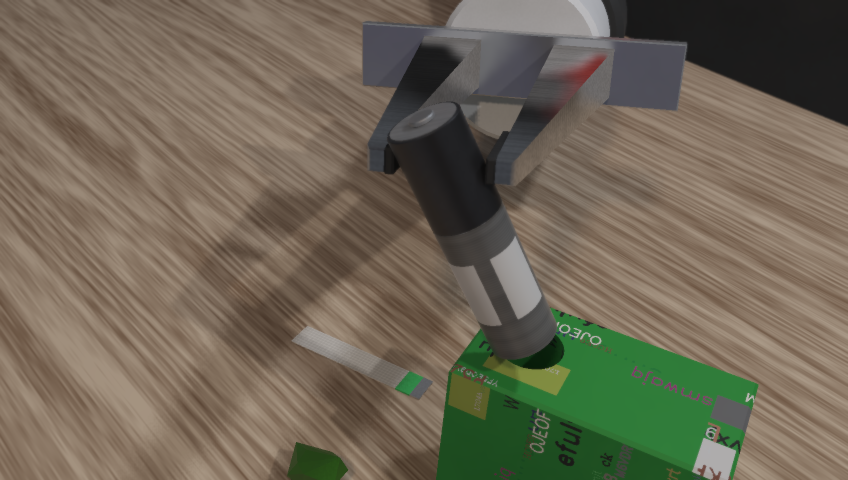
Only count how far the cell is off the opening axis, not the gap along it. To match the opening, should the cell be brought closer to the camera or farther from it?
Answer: Farther

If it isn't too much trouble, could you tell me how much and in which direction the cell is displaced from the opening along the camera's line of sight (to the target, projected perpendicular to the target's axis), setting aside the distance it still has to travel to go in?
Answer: 10.6 mm toward the camera

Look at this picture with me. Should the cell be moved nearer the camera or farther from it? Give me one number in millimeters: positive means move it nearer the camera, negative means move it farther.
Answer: -10.6 mm

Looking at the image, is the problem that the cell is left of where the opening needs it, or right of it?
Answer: It's left of it.

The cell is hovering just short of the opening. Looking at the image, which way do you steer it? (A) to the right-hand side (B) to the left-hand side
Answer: A

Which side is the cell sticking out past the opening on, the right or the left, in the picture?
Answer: left

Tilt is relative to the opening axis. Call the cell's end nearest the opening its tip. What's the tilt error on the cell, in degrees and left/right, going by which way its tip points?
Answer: 29° right
